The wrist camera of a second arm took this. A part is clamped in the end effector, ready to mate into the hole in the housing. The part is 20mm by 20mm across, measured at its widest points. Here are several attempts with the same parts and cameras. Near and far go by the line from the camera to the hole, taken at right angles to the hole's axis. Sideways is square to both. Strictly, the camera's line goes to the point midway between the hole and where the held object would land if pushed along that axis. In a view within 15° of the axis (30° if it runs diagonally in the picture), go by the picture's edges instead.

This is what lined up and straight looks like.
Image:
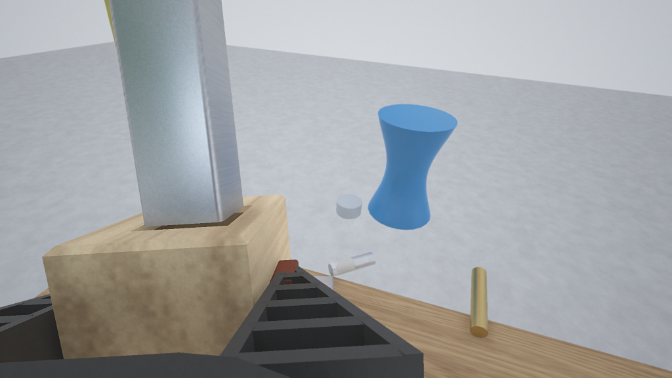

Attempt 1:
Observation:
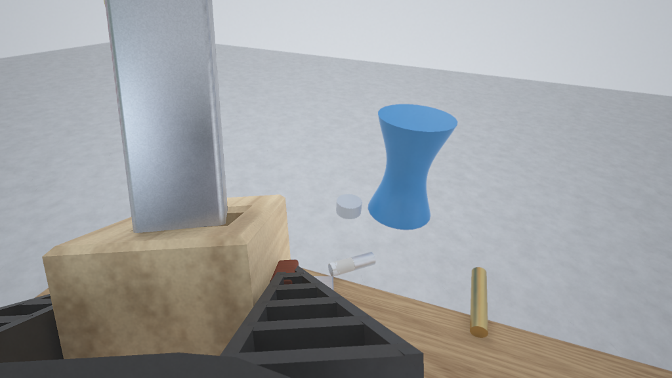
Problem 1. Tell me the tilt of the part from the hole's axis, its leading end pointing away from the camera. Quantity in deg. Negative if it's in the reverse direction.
1
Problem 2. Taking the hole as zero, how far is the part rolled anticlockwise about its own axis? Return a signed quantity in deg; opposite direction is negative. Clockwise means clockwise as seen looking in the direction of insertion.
16
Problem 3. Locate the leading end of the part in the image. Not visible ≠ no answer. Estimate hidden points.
(186, 219)
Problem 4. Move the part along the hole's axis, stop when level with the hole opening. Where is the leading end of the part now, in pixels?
(187, 221)
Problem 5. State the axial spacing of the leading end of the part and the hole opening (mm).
1

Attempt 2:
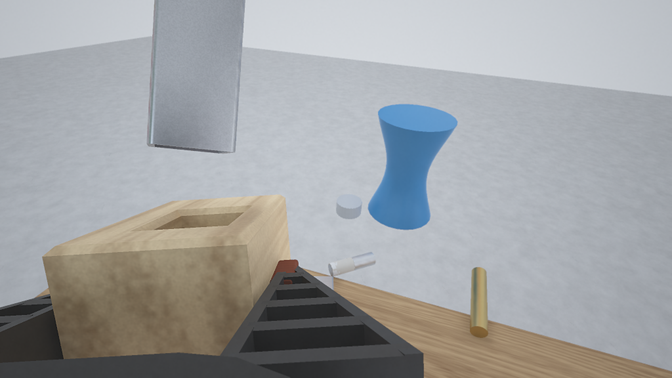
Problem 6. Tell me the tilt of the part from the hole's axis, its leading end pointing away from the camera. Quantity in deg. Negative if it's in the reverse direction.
-3
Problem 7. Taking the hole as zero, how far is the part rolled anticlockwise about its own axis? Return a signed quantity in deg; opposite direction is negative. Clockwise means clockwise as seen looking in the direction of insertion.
29
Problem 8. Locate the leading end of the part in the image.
(190, 149)
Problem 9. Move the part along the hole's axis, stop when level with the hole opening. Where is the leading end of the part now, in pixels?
(199, 216)
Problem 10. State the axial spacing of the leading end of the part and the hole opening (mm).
19

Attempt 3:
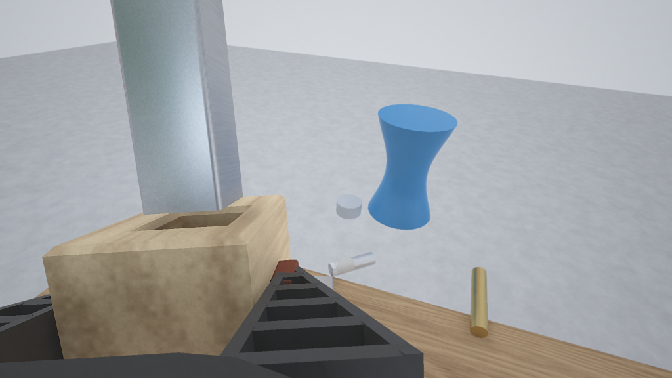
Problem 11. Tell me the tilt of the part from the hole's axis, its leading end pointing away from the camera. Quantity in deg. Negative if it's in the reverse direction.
0
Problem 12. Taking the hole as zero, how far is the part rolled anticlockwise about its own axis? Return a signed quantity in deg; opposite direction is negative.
0
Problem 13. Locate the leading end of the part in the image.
(198, 204)
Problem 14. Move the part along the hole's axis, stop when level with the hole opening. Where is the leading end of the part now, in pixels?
(199, 216)
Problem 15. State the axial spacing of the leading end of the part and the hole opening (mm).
3

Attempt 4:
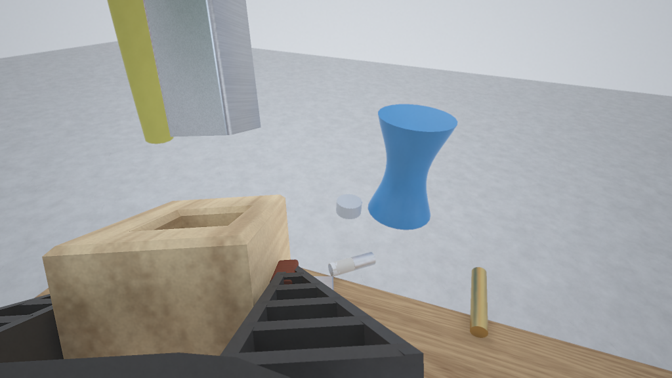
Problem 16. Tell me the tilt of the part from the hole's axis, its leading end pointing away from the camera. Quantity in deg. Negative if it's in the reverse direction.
7
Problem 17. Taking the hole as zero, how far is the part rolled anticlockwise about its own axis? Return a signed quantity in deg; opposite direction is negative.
-14
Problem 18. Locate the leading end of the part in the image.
(218, 131)
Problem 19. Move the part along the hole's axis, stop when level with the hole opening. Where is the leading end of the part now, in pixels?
(227, 205)
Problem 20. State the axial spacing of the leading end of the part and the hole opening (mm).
23

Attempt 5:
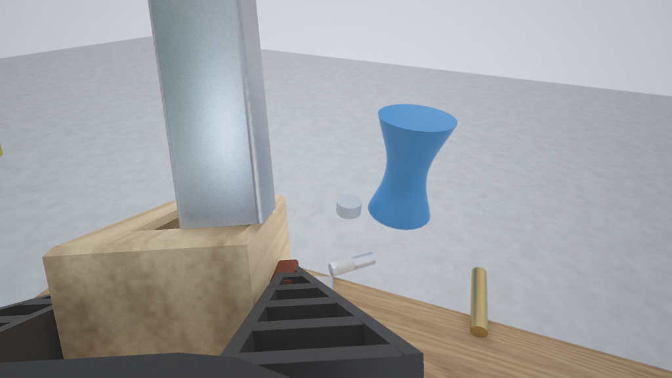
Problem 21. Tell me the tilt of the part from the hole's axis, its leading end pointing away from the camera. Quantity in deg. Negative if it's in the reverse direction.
-1
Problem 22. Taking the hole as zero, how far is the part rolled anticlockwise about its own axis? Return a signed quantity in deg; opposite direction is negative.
1
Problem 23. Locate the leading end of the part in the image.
(233, 216)
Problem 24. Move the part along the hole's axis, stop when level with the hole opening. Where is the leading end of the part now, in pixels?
(233, 217)
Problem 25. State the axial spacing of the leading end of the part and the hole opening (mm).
0

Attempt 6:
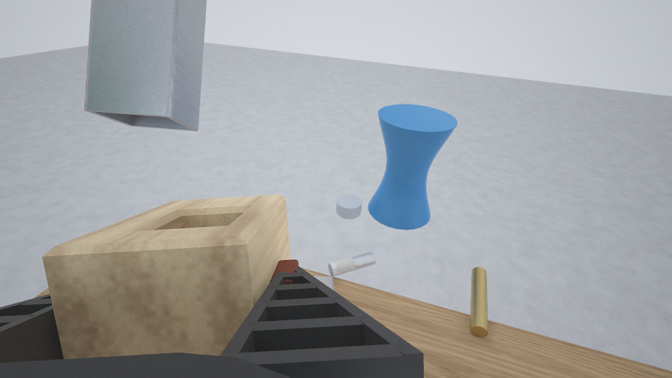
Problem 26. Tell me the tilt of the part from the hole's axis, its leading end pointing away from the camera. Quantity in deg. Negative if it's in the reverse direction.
-5
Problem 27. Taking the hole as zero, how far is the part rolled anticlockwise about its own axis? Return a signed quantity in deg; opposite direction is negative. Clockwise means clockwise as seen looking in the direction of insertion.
4
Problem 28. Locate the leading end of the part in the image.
(147, 121)
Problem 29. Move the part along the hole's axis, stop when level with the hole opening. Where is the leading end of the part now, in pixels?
(162, 219)
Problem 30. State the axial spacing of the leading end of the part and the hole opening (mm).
26
